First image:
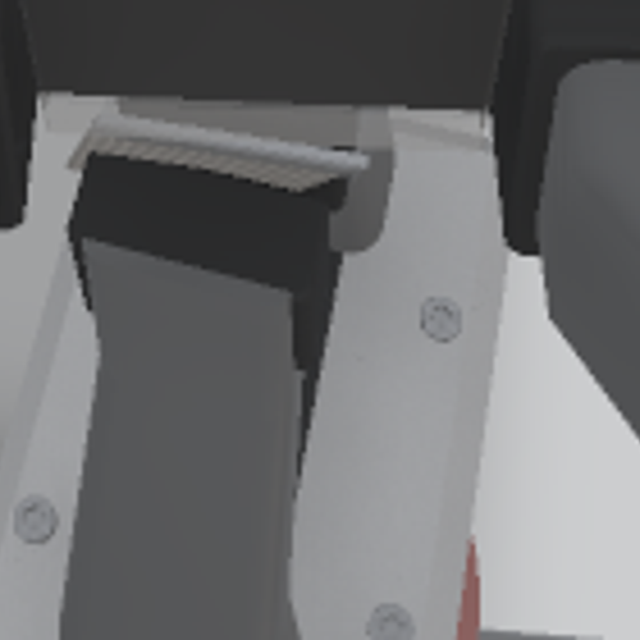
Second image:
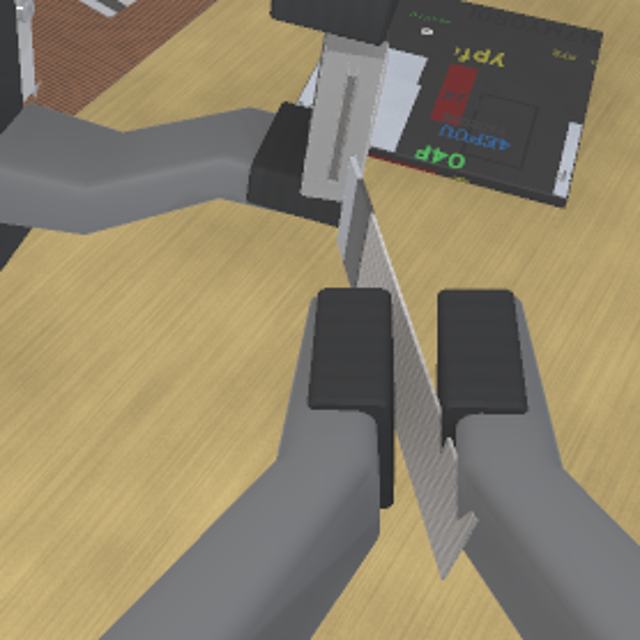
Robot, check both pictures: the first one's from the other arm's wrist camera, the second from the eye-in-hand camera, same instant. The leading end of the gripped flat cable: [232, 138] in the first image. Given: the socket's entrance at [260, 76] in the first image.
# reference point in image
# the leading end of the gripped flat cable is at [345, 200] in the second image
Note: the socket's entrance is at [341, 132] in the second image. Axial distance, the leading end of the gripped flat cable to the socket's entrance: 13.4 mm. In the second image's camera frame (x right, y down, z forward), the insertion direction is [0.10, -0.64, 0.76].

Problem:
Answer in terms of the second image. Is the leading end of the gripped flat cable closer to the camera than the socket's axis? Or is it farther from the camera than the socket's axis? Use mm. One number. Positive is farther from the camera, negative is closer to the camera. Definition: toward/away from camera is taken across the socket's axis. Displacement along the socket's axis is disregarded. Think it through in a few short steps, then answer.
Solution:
The second image: leading end at [345, 200], socket at [341, 132]
The first image: leading end at [232, 138], socket at [260, 76]
Let g be the gap along the axis, d the offset away from the second image's camera, and s the offset to the right in the second image
s ≈ 1.4 mm
In the second image it looks 10.0 mm out along the axis: 0.61 g + 0.79 d - 0.01 s = 10.0
In the first image it looks -2.0 mm across the axis (right is positive): -1.0 d + 0.1 s = -2.0
Solving: g = 13.6 mm, d = 2.1 mm
Answer: 2.1
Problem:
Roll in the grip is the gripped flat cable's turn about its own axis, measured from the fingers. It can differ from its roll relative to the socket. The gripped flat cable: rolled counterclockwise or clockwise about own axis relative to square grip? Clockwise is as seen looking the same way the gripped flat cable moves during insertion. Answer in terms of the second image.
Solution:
clockwise
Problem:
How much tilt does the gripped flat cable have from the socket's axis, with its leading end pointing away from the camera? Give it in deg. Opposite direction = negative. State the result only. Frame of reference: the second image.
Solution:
-11
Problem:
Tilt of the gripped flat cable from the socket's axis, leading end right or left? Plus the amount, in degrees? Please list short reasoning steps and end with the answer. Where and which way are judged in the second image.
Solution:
Leading end at [345, 200]
50 mm back along its center line: [457, 546]
If it were straight, that would be at [321, 518]
The difference has a component of 143.7 px right
At about 9.25 px/mm, that's 143.7 / 9.25 = 15.5 mm
Its back end leans asin(15.5 / 50) = 18° that way, so its leading end points left
Answer: left, 18 deg
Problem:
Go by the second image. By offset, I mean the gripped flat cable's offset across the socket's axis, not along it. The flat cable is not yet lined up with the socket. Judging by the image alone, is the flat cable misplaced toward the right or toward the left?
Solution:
Toward the right
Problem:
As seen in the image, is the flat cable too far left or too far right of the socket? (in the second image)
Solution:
Too far right
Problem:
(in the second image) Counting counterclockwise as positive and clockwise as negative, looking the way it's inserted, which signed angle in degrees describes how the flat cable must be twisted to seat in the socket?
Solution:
-4°
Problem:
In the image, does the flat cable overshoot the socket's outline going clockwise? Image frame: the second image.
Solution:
No.
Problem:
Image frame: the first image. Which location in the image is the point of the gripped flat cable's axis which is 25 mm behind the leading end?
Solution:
[195, 164]
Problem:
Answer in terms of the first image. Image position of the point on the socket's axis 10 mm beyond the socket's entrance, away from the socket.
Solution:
[260, 140]
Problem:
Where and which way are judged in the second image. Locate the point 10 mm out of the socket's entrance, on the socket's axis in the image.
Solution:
[338, 173]
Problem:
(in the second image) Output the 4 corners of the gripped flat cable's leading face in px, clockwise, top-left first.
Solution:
[349, 156], [355, 156], [341, 240], [336, 241]
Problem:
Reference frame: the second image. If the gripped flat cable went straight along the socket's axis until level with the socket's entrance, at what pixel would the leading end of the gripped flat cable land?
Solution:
[349, 143]
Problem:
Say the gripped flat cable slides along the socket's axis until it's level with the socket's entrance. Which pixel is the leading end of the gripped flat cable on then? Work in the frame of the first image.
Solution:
[230, 54]
